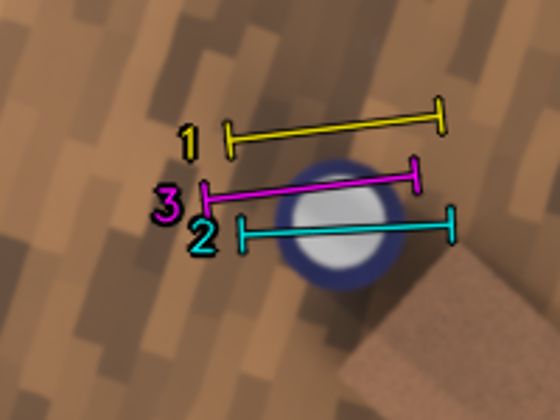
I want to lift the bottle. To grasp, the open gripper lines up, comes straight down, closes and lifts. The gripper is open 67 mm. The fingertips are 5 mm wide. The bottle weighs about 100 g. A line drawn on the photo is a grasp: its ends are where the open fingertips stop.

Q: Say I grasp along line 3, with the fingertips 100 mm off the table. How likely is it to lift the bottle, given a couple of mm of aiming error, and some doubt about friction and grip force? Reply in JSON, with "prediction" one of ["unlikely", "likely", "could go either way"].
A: {"prediction": "unlikely"}
